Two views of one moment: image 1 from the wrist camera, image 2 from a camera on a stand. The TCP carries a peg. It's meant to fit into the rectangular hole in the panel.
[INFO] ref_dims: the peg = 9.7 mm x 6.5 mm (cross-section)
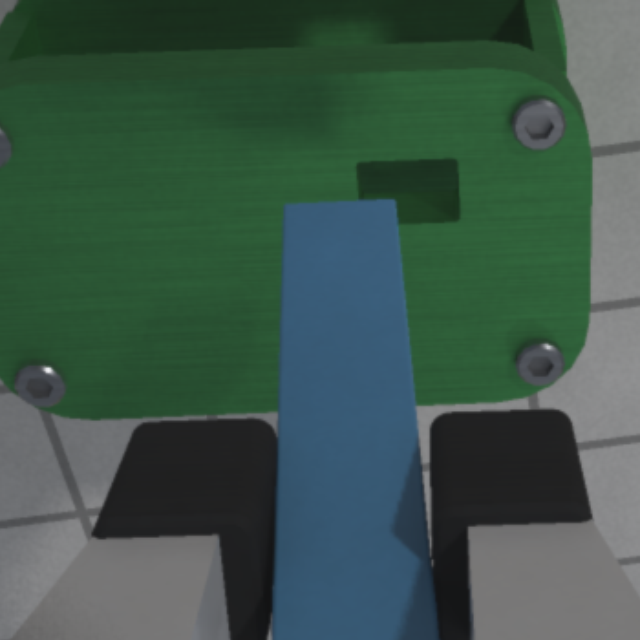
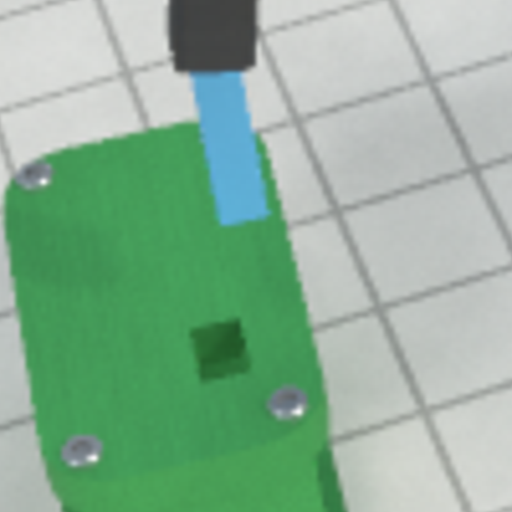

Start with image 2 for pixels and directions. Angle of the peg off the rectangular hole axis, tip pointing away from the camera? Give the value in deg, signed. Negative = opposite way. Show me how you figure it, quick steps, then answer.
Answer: Tip at [239, 198]
20 mm back along its center line: [219, 92]
If it were straight, that would be at [218, 87]
The difference has a component of 4.8 px toward the camera
At about 5.14 px/mm, that's 4.8 / 5.14 = 0.9 mm
Its back end leans asin(0.9 / 20) = 3° that way, so its tip points away from the camera
So: +3

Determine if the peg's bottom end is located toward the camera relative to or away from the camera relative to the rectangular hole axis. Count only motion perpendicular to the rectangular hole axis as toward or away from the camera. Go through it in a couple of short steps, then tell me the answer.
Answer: Image 2: tip at [239, 198], rectangular hole at [220, 350]
Image 1: tip at [341, 231], rectangular hole at [408, 192]
Let g be the gap along the axis, d the offset away from image 2's camera, and s the offset to the right in image 2
s ≈ 6.4 mm
In image 2 it looks 18.9 mm out along the axis: 0.7 g + 0.71 d - 0.01 s = 18.9
In image 1 it looks -5.9 mm across the axis (right is positive): -1.0 d - 0.03 s = -5.9
Solving: g = 21.3 mm, d = 5.7 mm
So: away

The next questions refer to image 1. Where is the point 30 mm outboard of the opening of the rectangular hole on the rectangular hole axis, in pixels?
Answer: [410, 345]

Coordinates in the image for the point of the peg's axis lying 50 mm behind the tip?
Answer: [355, 596]

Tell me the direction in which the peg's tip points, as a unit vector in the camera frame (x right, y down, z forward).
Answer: [-0.10, -0.61, 0.79]

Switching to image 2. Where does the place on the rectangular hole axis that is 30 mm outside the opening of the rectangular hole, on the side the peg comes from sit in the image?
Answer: [187, 189]

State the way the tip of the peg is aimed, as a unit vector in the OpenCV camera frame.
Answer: [0.08, 0.78, 0.63]

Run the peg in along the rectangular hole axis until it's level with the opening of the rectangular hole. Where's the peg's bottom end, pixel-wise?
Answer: [261, 310]

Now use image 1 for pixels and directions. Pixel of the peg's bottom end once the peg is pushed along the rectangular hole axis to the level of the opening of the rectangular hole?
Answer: [348, 133]
